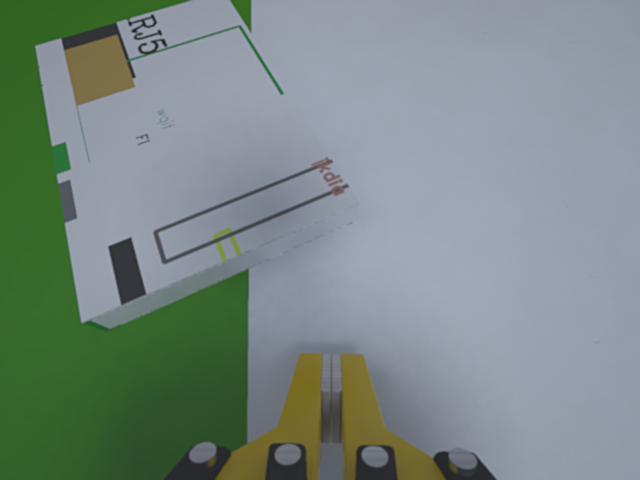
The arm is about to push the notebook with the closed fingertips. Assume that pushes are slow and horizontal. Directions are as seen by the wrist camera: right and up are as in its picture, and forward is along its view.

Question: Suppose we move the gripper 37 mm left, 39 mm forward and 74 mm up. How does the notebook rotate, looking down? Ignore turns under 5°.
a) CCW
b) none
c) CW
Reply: a
